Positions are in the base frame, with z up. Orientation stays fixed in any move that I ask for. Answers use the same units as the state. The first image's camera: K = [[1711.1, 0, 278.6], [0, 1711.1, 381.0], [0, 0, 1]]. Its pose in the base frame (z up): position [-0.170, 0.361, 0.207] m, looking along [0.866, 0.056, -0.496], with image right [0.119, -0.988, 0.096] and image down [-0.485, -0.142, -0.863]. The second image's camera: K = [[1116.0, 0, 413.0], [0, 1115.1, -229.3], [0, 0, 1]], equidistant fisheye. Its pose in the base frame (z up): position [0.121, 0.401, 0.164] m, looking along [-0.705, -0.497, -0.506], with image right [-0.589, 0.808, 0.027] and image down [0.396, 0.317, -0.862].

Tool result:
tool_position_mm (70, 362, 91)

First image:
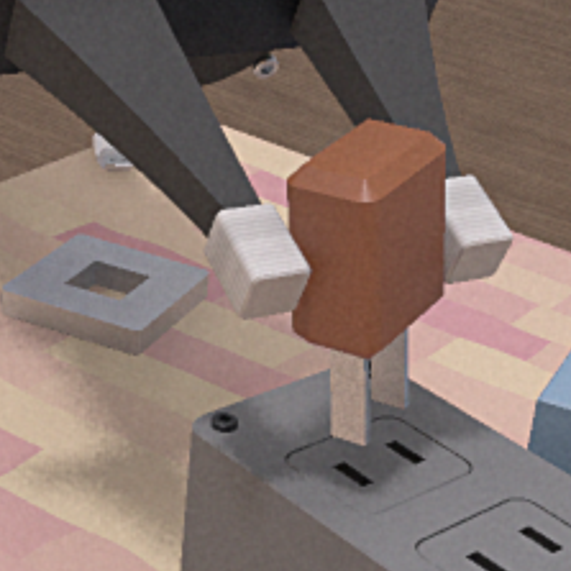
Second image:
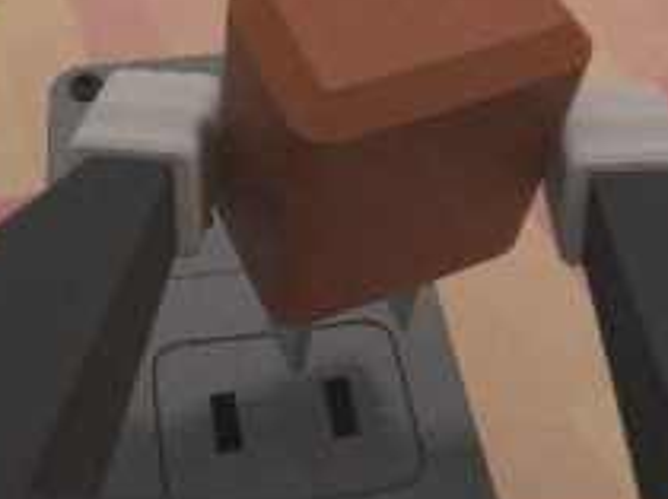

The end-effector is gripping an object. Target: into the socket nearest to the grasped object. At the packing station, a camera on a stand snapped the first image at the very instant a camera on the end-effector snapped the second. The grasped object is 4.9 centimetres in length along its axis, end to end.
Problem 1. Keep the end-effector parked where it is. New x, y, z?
(70, 362, 91)

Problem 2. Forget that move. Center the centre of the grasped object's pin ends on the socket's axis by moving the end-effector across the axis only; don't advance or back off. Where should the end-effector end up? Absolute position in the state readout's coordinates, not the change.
(77, 360, 91)
